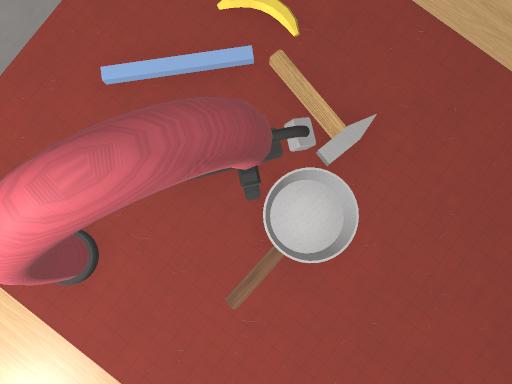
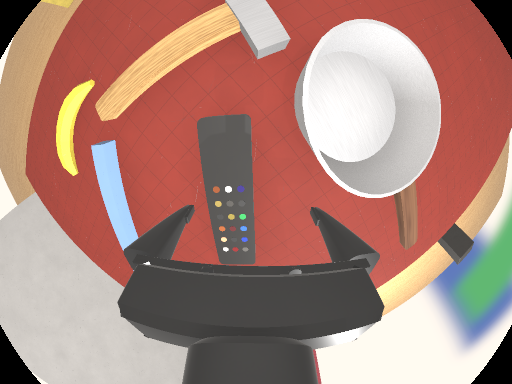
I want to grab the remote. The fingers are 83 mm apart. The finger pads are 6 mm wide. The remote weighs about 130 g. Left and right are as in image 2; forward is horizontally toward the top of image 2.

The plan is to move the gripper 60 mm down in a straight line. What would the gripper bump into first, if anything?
The remote
